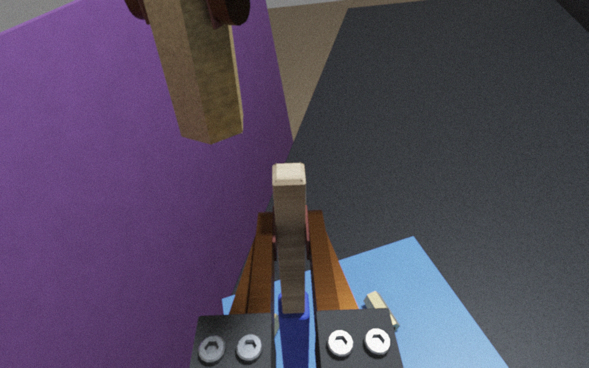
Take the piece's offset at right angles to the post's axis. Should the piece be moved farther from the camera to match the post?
No

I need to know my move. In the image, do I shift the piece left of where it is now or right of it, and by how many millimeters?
Right of it, 21.2 mm

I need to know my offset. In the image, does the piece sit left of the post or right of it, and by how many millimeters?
Left of it, 21.2 mm

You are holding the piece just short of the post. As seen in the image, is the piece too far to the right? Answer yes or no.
No

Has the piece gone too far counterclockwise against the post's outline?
Yes

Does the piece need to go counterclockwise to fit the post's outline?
No
